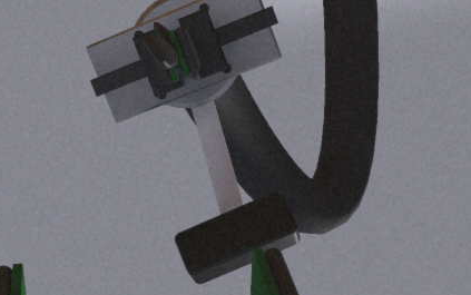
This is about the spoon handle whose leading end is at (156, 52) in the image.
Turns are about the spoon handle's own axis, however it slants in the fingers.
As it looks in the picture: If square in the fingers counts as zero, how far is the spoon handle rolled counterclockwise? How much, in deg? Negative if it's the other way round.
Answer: 15
